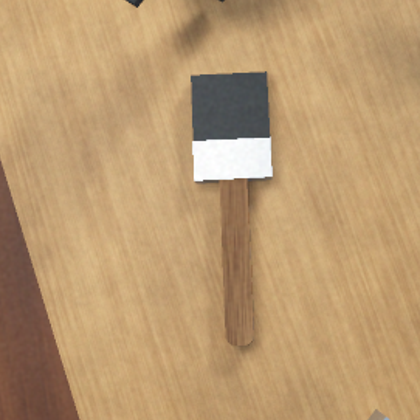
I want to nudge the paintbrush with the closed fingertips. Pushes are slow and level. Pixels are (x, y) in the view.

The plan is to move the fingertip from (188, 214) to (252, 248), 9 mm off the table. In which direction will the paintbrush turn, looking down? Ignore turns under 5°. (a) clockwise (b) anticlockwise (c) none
b
